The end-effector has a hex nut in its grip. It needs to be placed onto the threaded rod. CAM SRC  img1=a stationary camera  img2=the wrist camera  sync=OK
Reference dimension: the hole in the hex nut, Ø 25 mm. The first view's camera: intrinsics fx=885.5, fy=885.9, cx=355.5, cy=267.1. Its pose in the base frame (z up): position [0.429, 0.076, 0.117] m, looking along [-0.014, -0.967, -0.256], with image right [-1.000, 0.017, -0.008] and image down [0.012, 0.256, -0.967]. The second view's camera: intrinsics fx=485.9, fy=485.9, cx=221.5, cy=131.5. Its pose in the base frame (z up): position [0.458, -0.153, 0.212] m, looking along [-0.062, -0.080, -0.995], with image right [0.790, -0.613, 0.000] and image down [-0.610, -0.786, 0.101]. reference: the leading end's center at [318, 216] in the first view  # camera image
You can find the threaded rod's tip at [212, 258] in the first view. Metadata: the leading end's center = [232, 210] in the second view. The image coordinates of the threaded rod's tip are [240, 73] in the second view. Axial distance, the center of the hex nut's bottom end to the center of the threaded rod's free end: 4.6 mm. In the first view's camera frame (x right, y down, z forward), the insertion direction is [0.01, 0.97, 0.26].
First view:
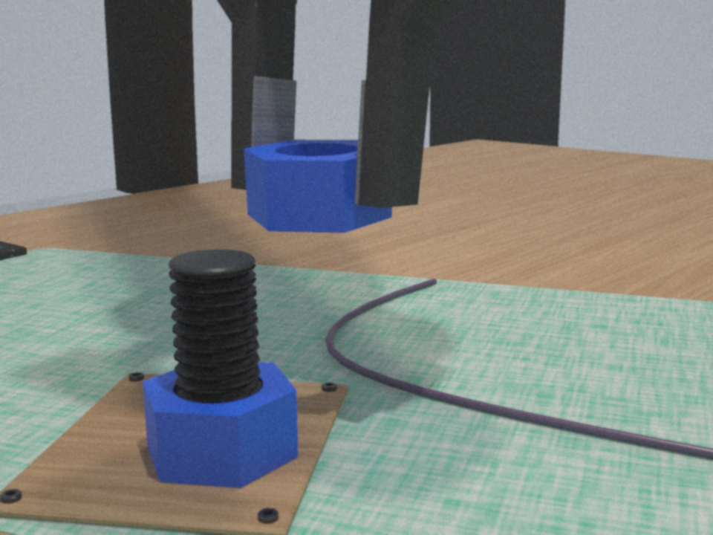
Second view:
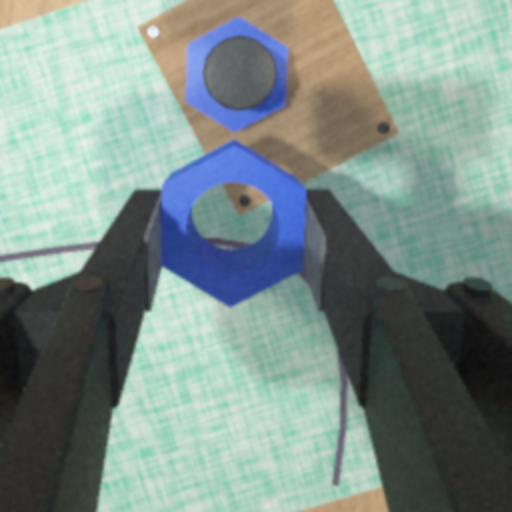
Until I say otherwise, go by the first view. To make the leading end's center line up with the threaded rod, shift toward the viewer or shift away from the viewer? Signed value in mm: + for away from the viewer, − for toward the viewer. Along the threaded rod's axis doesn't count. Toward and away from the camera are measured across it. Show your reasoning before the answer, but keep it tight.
Leading end at [318, 216], threaded rod at [212, 258]
Gap along the axis ≈ 4.6 mm
Pushed straight on, it lands at [319, 231]
Its miss has a component of 23.5 px away from the viewer
Scale that way ≈ 0.8 px/mm
Offset = 23.5 / 0.8 = 29.4 mm
Answer: -29.4

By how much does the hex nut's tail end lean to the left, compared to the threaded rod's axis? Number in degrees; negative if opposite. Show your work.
Leading end at [318, 216]
20 mm back along its center line: [317, 150]
If it were straight, that would be at [317, 150]
The difference has a component of 0.8 px to the left
At about 3.38 px/mm, that's 0.8 / 3.38 = 0.2 mm
Its tail end leans asin(0.2 / 20) = 1° that way, so its leading end points to the right
Answer: +1

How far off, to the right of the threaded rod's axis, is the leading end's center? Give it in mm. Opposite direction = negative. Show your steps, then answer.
Leading end at [318, 216], threaded rod at [212, 258]
Gap along the axis ≈ 4.6 mm
Pushed straight on, it lands at [319, 231]
Its miss has a component of 107.7 px to the right
Scale that way ≈ 3.52 px/mm
Offset = 107.7 / 3.52 = 30.6 mm
Answer: +30.6

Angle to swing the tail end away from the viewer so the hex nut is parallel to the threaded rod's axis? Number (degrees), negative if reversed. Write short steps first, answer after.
If it were straight, the hex nut would be seen about 78° from end-on
It's seen about 77° from end-on
Its tail end leans 78 - 77 = 1° toward the viewer, so its leading end points away from the viewer
Answer: +1
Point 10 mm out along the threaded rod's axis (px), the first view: [210, 222]
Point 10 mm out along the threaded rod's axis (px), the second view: [241, 72]
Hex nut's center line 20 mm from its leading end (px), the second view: [232, 227]
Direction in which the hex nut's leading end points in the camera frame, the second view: [0.01, -0.07, 1.00]
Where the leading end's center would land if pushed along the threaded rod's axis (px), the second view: [231, 206]
